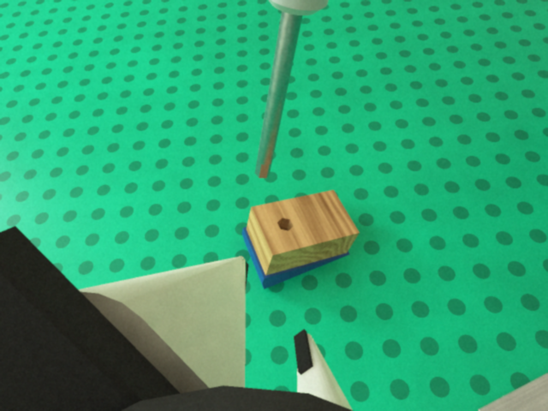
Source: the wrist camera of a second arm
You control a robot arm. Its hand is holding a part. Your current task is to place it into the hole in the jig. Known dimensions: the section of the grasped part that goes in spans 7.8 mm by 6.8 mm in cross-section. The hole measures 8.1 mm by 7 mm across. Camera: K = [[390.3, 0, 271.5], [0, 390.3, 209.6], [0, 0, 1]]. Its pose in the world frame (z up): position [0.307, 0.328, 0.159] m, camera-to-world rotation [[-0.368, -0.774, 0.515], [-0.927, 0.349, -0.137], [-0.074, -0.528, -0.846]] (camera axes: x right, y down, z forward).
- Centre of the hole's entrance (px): (285, 224)
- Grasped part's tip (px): (262, 174)
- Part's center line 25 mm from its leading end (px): (269, 136)
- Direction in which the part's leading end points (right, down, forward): [-0.15, 0.65, 0.74]
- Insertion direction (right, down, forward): [-0.17, 0.60, 0.78]
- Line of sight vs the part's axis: 47°
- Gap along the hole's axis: 3 mm
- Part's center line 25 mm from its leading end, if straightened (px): (270, 138)
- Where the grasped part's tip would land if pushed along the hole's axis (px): (261, 178)
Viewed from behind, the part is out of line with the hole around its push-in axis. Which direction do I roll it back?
Clockwise
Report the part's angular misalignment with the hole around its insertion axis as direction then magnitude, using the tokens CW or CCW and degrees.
CCW 13
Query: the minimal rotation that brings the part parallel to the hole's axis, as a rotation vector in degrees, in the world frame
[0, -4, -1]
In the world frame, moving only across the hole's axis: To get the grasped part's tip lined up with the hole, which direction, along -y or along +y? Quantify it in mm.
1 mm -y
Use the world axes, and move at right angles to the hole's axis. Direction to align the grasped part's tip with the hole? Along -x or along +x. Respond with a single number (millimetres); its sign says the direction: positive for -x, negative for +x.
+31
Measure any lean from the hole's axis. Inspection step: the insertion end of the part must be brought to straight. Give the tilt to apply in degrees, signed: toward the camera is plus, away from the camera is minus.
-3°
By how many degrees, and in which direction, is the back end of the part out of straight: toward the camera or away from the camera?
3°, away from the camera
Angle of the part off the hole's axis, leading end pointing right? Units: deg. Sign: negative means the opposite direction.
+2
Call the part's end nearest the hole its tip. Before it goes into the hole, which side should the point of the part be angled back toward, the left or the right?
It should be angled back toward the left.
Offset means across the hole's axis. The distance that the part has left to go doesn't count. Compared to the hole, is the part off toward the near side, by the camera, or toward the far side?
Toward the far side, 25 mm.
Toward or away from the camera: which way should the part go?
Toward the camera
